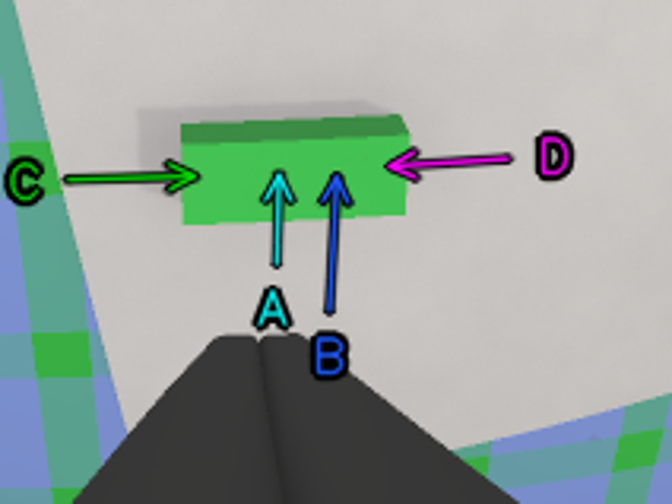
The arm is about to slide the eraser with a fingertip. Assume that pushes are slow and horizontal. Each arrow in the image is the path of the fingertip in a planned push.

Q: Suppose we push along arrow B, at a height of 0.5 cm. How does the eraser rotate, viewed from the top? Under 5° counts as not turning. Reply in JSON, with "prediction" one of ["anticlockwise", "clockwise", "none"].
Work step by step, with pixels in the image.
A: The push goes from [329, 311] to [336, 177].
In the image, it goes mostly up.
The center of mass is at [293, 170].
The push's line passes right of the center of mass.
Pushing up, right of the center of mass, turns it counterclockwise.
Answer: {"prediction": "anticlockwise"}
